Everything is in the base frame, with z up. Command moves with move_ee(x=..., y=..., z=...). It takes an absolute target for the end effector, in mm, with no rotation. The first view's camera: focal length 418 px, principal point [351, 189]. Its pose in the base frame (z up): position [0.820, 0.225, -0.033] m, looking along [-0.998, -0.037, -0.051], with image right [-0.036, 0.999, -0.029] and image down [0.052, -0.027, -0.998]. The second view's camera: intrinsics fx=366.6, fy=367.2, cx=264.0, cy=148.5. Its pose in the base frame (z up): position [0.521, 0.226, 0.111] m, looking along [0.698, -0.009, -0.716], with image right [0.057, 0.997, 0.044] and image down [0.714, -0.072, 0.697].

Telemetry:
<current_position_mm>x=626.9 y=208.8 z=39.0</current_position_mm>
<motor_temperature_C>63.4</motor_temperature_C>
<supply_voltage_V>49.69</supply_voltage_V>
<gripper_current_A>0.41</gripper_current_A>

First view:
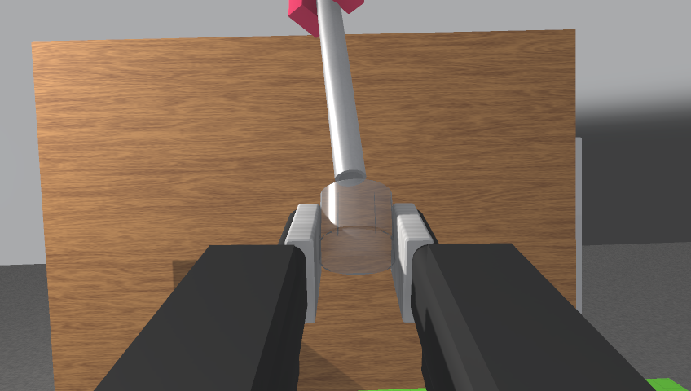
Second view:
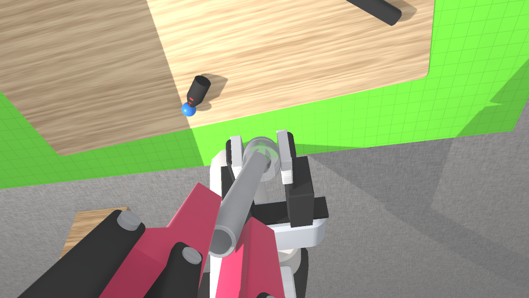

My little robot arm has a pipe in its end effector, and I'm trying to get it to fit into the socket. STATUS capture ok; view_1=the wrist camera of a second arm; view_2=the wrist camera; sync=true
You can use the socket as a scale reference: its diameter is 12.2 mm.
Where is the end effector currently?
x=626.9 y=208.8 z=39.0
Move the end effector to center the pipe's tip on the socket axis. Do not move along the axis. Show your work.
Now at x=626.9 y=208.8 z=39.0
Move by x=4.0 y=2.0 z=2.2
x: 626.9 + 4.0 = 630.9
y: 208.8 + 2.0 = 210.8
z: 39.0 + 2.2 = 41.2
=> move_ee(x=630.9, y=210.8, z=41.2)
